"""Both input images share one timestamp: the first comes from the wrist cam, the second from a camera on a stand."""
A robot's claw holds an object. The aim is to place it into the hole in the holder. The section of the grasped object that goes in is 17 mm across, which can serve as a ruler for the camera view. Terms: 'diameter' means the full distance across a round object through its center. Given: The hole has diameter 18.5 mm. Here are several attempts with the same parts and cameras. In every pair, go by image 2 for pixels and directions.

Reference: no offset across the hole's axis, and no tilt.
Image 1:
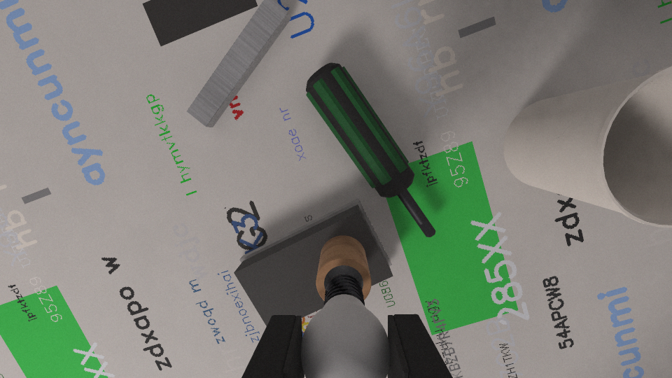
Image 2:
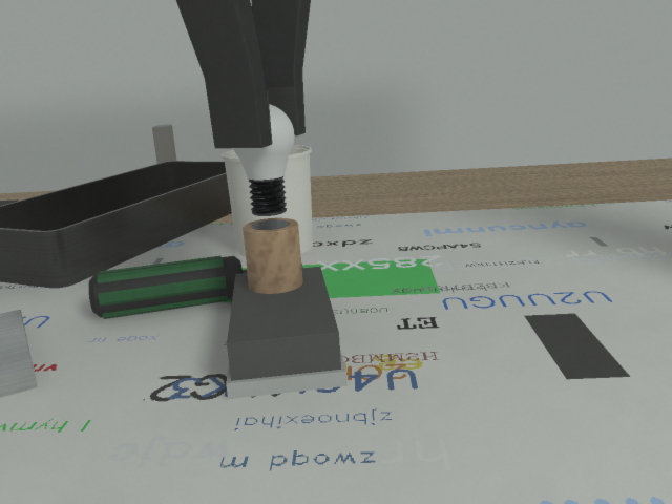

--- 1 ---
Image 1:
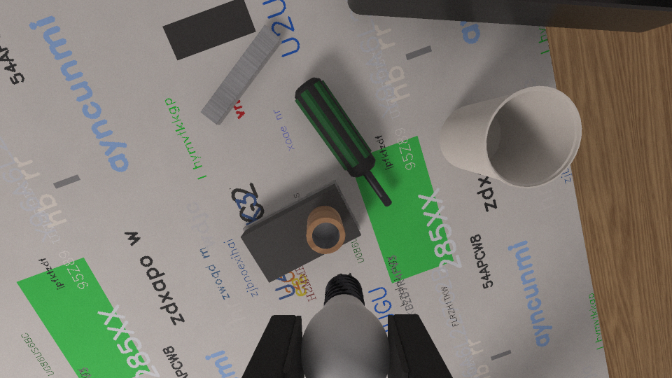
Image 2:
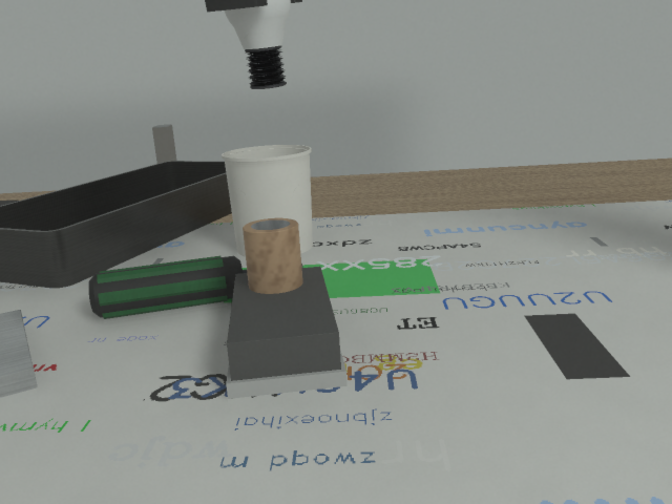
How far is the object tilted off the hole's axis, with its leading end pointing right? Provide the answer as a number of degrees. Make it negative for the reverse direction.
3
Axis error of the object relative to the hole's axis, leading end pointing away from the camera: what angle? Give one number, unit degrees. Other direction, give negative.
4

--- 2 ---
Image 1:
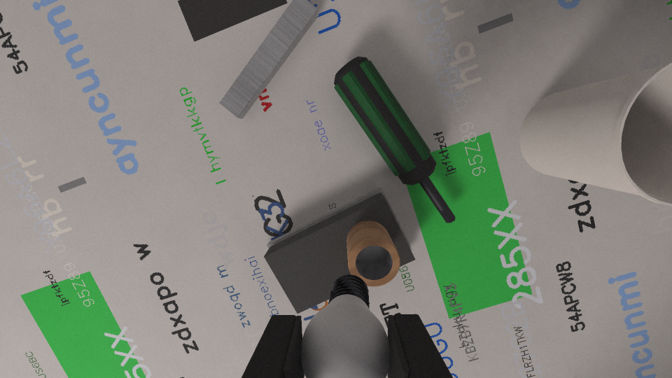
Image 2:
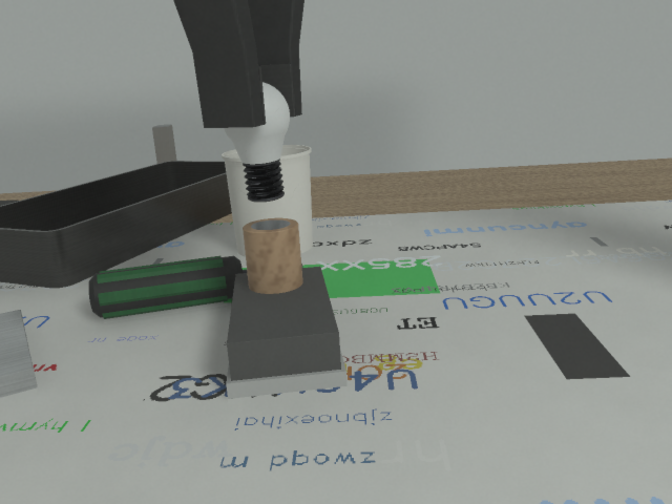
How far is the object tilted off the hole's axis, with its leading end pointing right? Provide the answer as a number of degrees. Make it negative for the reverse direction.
2
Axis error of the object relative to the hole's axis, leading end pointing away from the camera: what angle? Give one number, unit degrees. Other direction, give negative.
4

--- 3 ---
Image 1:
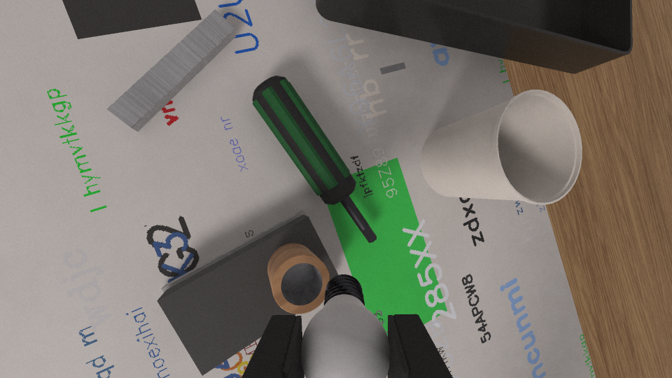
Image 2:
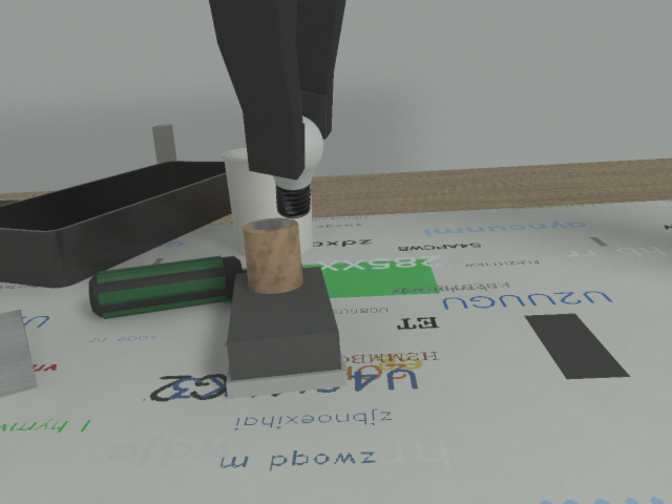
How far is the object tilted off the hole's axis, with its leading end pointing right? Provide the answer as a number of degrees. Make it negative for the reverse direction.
-2
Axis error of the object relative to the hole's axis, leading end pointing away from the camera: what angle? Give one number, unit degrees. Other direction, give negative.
22

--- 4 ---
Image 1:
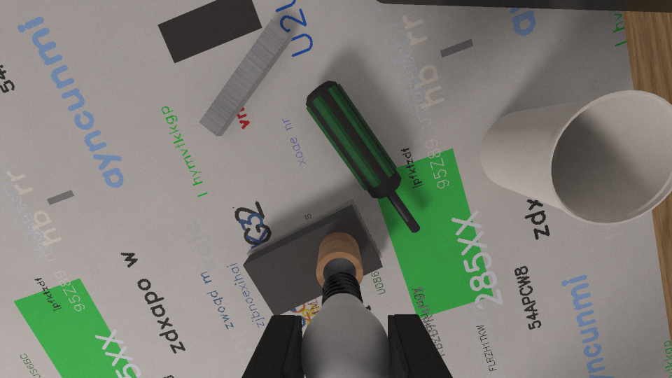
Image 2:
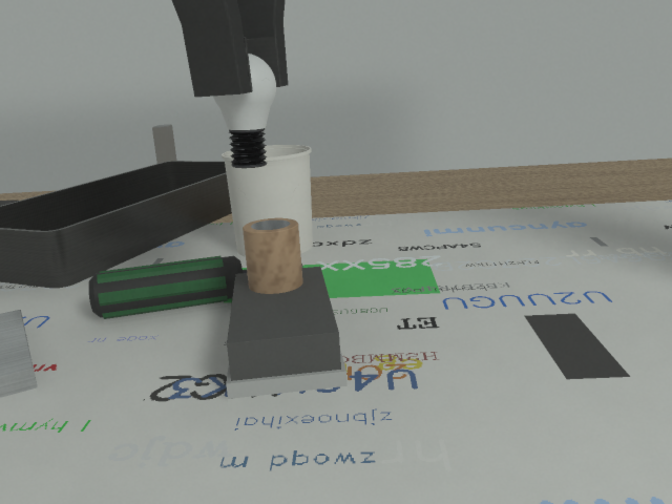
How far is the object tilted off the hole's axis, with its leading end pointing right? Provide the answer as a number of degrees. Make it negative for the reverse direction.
-2
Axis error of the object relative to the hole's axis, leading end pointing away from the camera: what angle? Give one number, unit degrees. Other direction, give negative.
0
